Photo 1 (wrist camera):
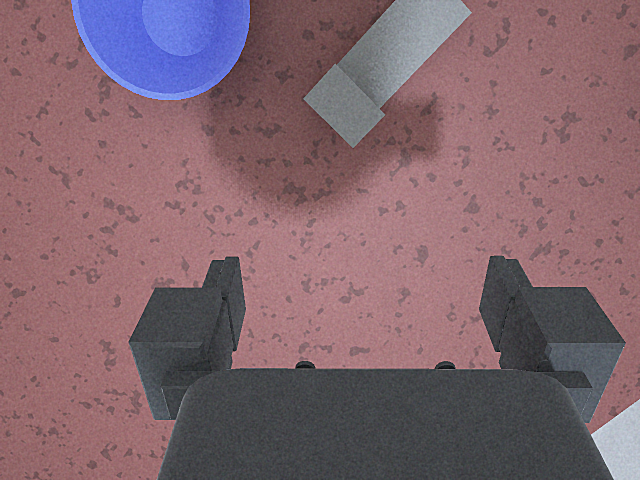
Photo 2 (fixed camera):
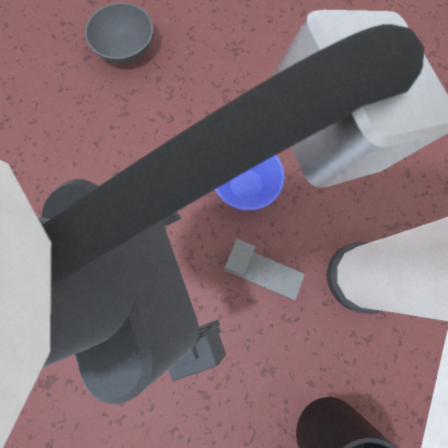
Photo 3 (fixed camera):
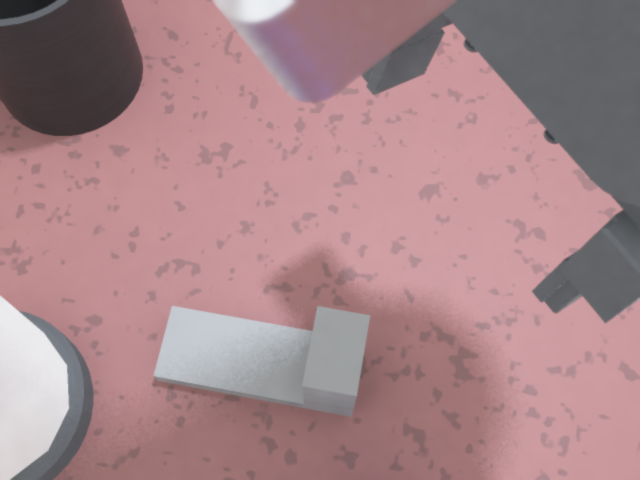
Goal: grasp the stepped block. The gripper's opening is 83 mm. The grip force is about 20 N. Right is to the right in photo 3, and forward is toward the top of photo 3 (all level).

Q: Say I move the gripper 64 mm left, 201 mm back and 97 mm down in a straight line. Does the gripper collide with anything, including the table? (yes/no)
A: no
